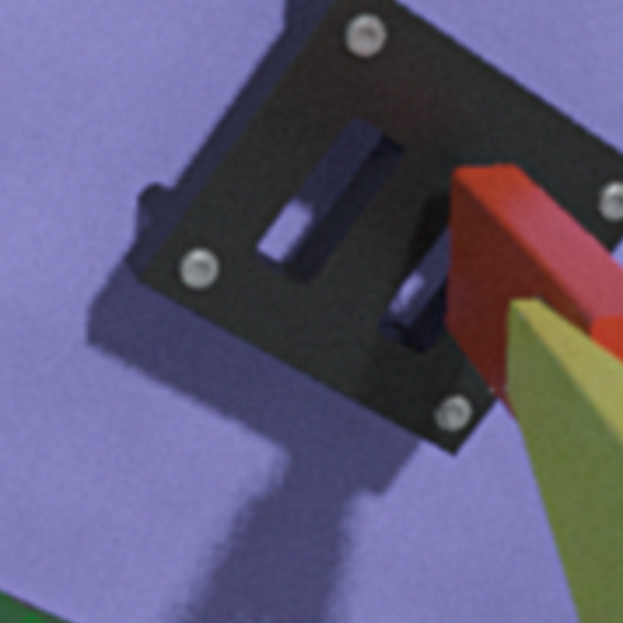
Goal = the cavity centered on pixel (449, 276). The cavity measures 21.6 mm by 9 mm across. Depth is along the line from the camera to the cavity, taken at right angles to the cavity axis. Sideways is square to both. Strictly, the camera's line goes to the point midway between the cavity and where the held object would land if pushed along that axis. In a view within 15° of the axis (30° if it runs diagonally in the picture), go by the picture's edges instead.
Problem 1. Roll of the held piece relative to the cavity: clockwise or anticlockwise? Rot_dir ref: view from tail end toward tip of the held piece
anticlockwise
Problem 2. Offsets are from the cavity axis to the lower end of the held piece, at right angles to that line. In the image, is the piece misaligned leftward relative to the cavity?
No
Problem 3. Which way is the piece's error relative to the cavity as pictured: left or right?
Right
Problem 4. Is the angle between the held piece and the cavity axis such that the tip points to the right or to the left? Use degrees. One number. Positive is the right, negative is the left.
2
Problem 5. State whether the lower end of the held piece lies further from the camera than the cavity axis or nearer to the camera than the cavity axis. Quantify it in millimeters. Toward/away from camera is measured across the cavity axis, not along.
nearer, 4.9 mm
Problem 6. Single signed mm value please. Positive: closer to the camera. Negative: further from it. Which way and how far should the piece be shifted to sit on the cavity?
-4.9
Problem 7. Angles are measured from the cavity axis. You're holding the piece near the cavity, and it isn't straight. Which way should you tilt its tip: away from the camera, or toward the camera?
toward
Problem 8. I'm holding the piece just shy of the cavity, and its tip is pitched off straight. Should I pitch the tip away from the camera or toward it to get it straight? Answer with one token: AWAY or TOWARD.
TOWARD
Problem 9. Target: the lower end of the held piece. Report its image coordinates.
[482, 250]
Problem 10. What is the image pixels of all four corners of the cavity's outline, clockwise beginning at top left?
[475, 191], [526, 224], [424, 358], [372, 328]
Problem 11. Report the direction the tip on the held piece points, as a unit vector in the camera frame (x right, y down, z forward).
[-0.05, -0.30, 0.95]
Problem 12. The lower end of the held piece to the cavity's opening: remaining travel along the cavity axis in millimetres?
8.1 mm
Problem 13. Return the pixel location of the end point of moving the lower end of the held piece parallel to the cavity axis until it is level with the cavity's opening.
[456, 224]
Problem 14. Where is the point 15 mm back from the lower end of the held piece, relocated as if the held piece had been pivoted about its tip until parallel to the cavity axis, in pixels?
[536, 302]
